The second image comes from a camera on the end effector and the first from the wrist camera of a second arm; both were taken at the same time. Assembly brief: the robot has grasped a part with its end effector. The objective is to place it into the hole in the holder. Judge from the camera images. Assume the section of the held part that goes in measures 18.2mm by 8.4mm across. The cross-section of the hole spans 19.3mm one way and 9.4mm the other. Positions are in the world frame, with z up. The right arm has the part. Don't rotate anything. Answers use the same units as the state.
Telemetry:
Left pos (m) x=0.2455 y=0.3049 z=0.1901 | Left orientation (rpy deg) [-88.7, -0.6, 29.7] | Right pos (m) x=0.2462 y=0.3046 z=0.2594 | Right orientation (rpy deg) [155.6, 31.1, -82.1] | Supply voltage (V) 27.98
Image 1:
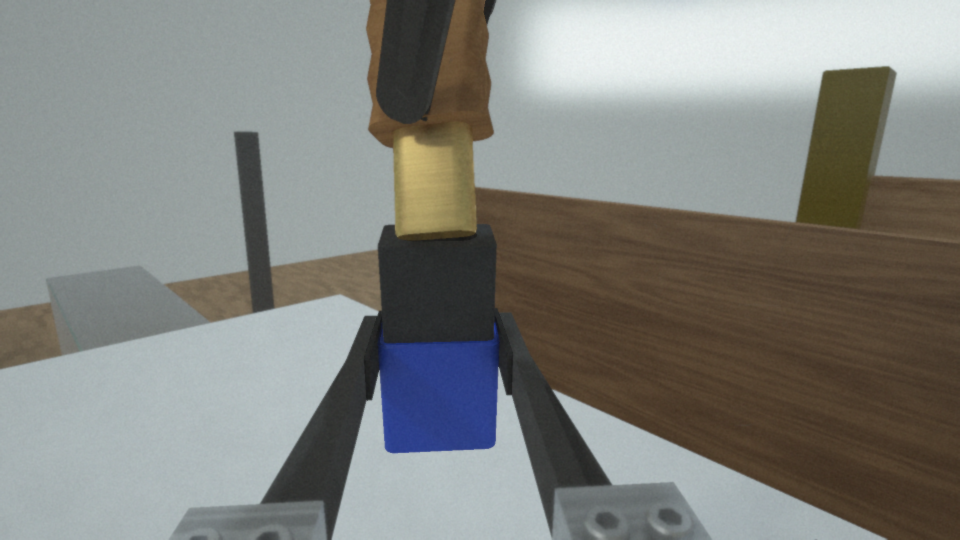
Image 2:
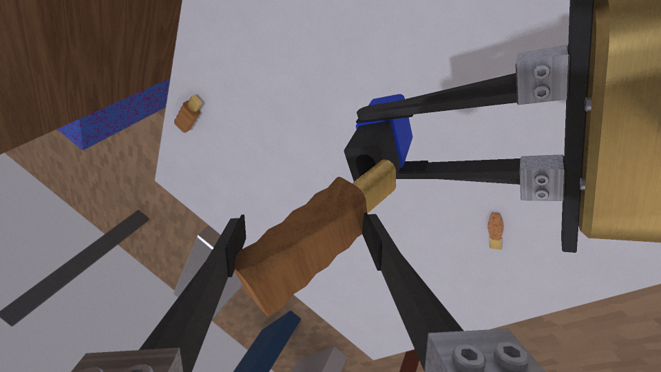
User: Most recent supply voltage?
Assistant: 27.98 V
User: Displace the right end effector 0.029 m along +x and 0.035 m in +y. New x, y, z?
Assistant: x=0.2752 y=0.3396 z=0.2594
